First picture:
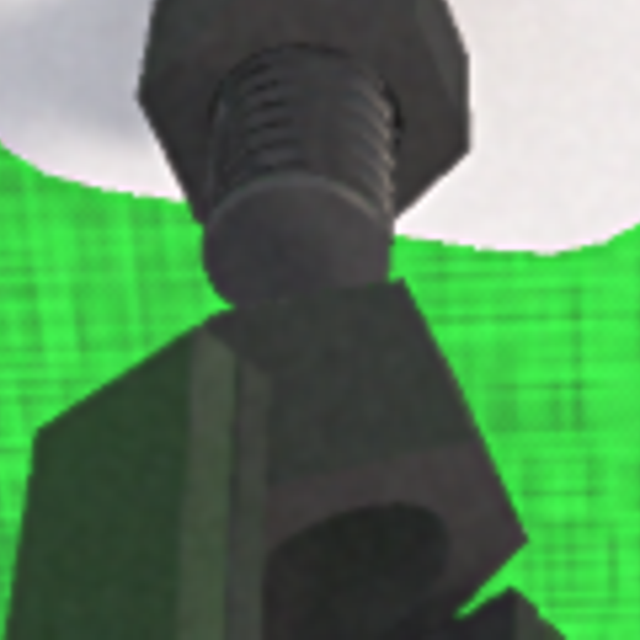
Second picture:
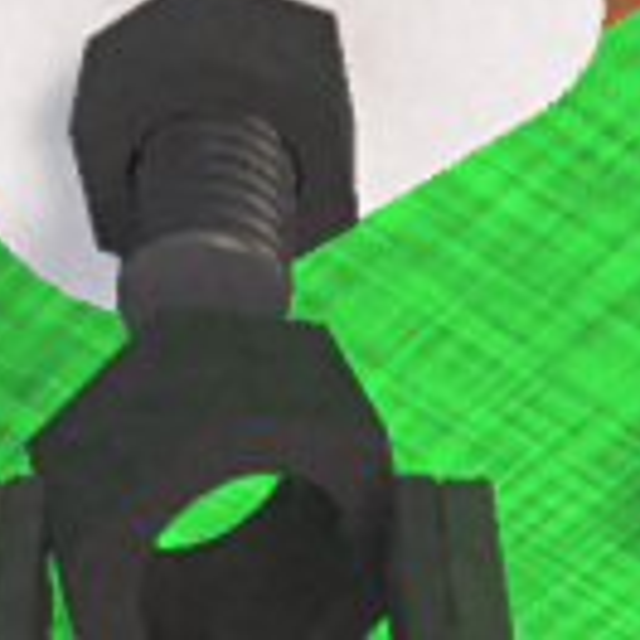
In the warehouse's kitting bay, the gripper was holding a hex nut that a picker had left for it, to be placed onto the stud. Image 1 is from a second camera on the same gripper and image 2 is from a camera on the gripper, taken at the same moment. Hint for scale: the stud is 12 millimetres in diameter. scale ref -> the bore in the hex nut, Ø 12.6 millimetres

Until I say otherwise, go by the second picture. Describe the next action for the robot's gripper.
Tilt the hex nut's back end 20.3 degrees to the left and 12.1 degrees away from the viewer, pivoting on its leading end. Move the hex nut 1.0 mm toward the viewer. Then push it straight on.
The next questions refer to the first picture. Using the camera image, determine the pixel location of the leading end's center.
(275, 412)
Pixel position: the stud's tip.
(296, 258)
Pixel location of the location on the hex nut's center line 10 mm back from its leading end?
(336, 583)
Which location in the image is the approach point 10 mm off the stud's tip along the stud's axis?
(287, 393)
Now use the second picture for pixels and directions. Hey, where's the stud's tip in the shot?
(202, 306)
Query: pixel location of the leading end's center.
(193, 454)
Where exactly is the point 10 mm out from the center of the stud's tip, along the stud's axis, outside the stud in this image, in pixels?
(191, 434)
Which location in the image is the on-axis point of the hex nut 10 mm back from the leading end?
(245, 573)
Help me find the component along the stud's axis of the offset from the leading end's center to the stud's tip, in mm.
10.5 mm
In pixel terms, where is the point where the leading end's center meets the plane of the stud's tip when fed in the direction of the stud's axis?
(205, 318)
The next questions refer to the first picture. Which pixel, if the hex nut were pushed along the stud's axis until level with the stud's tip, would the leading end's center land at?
(285, 269)
